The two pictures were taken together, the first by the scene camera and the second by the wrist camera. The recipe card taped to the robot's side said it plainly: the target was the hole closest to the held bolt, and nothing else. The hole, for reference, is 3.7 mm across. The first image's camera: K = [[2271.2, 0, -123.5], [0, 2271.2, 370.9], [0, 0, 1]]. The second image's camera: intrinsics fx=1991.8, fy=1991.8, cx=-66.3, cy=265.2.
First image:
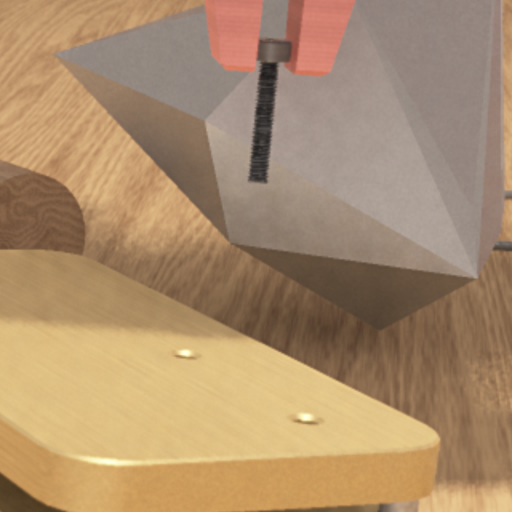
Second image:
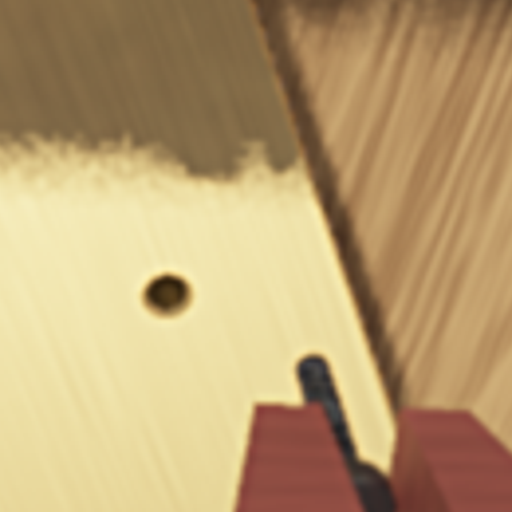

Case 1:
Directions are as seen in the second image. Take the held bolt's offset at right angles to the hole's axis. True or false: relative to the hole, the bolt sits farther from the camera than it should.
False
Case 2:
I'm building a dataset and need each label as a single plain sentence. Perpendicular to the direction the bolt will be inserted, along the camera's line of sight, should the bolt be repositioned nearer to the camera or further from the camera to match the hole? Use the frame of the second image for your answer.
It should be repositioned further from the camera.
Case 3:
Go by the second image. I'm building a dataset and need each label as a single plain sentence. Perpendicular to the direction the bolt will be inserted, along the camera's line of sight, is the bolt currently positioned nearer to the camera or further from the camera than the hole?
It is positioned nearer to the camera.
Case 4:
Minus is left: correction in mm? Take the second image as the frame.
-10.2 mm
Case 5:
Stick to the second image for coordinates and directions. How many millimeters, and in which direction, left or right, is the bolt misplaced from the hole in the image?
10.2 mm, right
